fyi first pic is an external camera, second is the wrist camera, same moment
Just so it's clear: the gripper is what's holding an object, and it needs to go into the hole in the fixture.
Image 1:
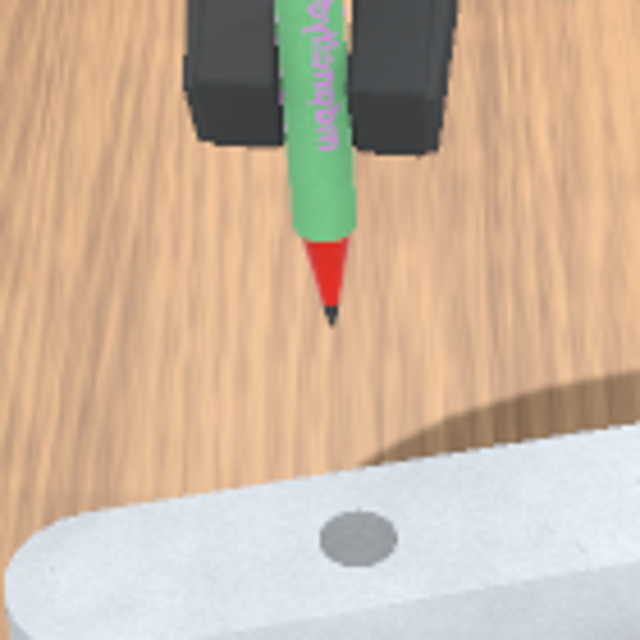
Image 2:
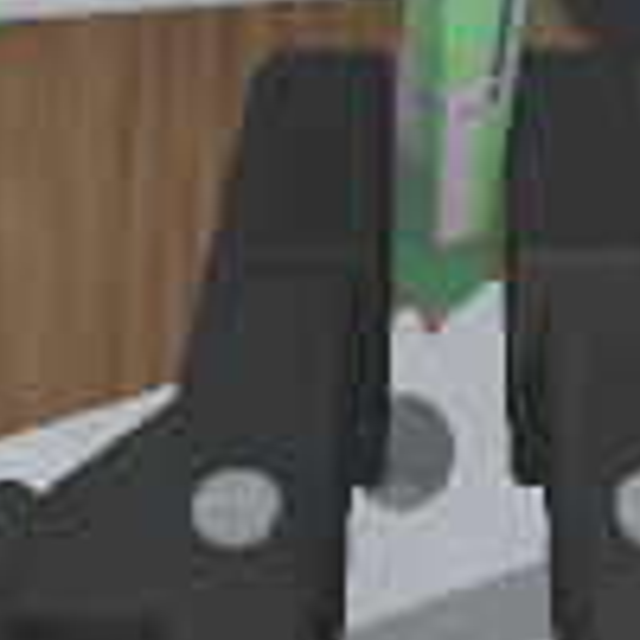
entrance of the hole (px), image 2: [401, 451]
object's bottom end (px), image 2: [430, 332]
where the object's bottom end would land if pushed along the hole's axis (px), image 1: [336, 531]
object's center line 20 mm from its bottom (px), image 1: [323, 196]
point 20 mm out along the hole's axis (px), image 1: [357, 428]
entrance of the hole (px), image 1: [358, 538]
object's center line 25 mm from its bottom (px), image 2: [442, 217]
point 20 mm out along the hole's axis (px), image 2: [398, 382]
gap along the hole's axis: 36 mm

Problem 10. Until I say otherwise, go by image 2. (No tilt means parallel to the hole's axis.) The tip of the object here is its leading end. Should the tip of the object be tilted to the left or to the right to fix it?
The tip should be tilted to the right.
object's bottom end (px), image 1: [332, 325]
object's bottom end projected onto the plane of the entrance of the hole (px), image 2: [432, 463]
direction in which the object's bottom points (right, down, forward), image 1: [-0.01, 0.74, 0.67]

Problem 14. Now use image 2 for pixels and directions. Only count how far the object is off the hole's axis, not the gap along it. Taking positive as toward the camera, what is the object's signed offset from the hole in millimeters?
+1 mm

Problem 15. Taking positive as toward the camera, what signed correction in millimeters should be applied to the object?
-1 mm

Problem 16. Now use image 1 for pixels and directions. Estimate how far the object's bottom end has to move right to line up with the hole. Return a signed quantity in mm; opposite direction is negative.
3

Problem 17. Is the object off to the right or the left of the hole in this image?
The left

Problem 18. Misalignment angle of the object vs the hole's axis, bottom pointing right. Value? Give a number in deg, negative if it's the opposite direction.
2
